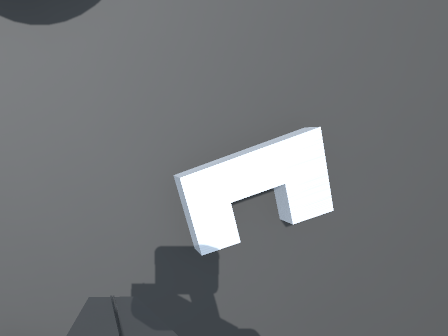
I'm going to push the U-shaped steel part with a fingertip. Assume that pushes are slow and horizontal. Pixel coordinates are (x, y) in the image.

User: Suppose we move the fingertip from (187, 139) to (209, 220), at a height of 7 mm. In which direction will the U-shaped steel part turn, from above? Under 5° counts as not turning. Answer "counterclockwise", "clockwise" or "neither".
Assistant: counterclockwise

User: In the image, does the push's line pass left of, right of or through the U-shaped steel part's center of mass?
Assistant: Left of it

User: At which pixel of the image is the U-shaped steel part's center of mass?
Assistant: (251, 187)
